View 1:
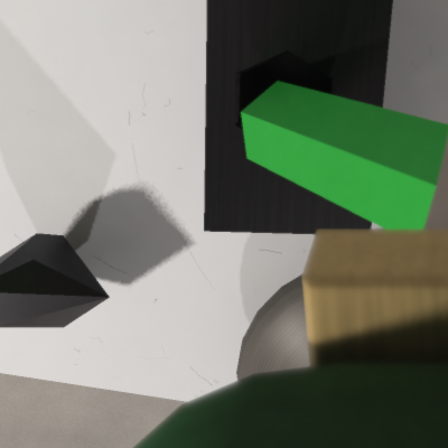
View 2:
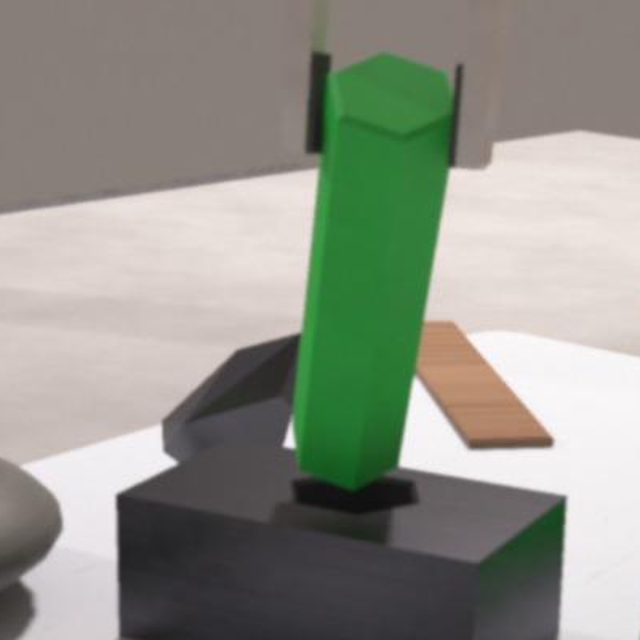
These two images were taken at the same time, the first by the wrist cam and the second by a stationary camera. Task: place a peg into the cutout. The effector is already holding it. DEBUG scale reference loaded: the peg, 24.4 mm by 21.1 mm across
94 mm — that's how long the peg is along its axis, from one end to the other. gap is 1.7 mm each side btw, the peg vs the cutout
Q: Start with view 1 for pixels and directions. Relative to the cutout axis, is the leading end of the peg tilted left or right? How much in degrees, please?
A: 23 deg left
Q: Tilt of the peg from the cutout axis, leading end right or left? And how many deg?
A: 23 deg left
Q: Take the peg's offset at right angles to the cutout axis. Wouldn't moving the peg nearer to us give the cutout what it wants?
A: Yes
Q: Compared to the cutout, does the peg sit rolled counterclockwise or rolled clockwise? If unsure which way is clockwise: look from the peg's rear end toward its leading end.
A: counterclockwise
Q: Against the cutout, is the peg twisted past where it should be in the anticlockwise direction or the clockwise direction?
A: anticlockwise
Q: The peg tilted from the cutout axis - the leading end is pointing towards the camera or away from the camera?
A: away
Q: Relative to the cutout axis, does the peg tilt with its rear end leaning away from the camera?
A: no
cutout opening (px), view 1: (285, 102)
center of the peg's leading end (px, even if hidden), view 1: (281, 125)
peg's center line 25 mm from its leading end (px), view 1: (321, 140)
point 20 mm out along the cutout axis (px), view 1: (278, 137)
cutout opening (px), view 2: (354, 491)
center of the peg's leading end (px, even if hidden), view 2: (344, 449)
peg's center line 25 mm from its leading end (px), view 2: (356, 367)
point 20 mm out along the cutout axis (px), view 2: (356, 400)
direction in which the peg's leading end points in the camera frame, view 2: [-0.11, 0.62, 0.78]
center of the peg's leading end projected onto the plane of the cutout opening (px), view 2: (343, 489)
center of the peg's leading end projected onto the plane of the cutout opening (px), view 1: (284, 110)
